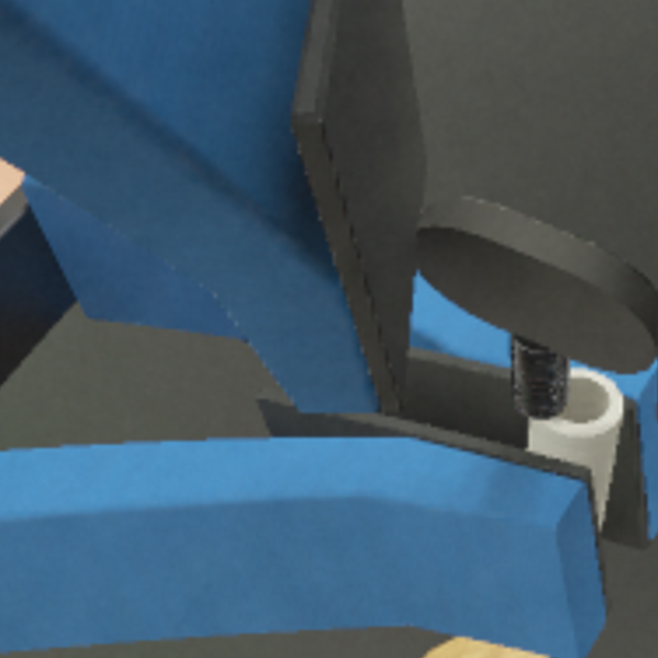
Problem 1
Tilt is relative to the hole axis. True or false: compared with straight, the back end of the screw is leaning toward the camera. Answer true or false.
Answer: true

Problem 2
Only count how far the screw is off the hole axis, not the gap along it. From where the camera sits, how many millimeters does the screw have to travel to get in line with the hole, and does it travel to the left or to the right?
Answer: 3.3 mm, to the right

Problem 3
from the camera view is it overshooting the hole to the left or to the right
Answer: to the left

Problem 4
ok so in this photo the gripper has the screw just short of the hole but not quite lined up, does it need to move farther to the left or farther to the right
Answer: farther to the right

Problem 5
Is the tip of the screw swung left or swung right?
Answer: It's swung right.

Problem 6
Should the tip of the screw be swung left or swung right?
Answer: It should be swung left.

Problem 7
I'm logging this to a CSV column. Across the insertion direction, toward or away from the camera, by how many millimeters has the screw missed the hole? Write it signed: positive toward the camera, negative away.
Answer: 0.9

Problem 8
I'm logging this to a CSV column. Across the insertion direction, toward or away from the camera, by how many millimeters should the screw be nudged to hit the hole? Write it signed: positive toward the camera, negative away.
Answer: -0.9
